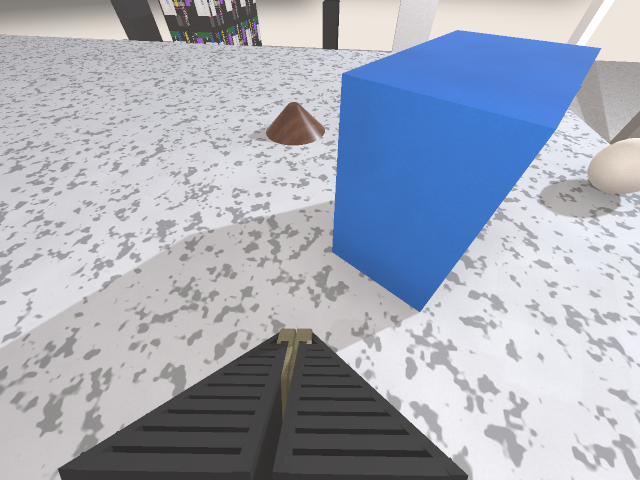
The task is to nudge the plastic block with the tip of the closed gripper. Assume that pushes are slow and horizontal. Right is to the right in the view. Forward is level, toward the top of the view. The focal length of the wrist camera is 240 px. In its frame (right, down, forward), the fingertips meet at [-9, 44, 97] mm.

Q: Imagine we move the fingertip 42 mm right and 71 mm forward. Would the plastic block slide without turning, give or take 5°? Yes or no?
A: No
